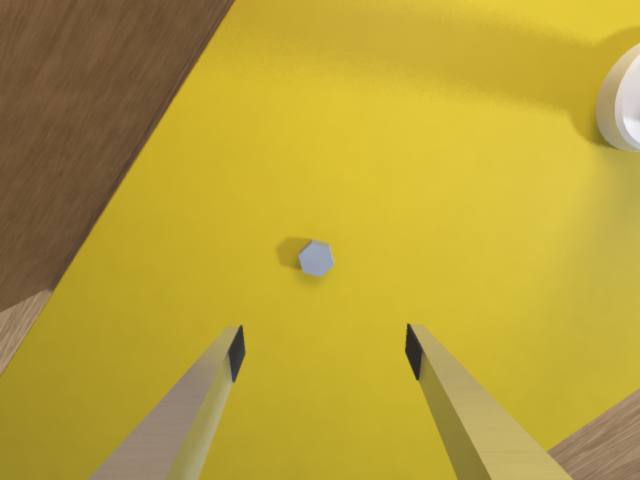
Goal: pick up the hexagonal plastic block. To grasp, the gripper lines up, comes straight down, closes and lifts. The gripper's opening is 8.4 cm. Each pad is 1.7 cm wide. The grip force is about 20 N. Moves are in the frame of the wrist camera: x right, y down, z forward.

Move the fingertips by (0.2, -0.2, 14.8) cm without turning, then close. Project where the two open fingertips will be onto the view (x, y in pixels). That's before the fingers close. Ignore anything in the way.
(283, 289) and (365, 288)

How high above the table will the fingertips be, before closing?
0.4 cm

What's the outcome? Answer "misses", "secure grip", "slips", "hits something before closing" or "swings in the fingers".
misses
